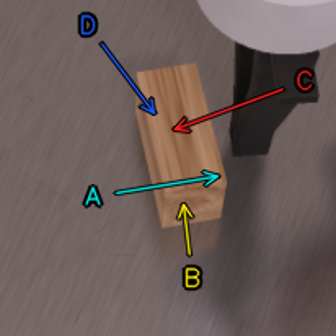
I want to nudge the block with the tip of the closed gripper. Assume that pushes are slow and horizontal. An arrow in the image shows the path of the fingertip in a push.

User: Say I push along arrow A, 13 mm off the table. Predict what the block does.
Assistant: It slides, and turns counterclockwise by about 55° (seen from above).

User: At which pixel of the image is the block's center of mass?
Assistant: (178, 145)

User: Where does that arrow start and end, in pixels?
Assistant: From (115, 193) to (217, 176)
